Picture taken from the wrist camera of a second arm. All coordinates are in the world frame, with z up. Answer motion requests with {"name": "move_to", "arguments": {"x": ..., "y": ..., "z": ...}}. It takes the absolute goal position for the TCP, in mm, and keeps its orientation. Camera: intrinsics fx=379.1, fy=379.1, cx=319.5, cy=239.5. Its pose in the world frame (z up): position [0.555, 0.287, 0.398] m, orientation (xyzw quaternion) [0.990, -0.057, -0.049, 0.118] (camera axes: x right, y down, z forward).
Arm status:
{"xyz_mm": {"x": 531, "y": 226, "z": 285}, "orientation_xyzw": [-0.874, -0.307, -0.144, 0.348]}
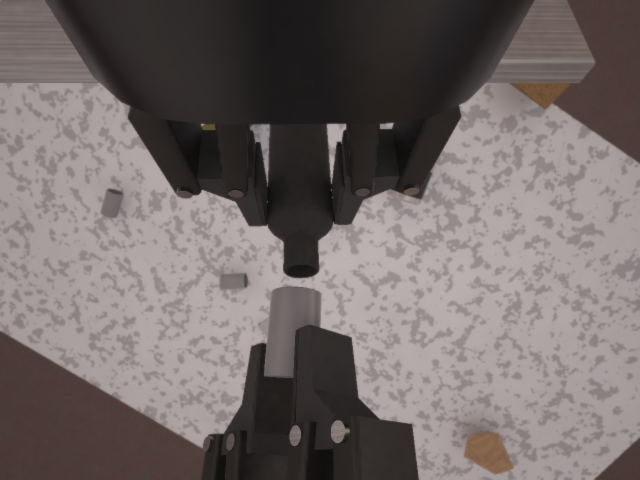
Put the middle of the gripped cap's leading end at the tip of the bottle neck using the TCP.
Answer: {"name": "move_to", "arguments": {"x": 533, "y": 232, "z": 279}}
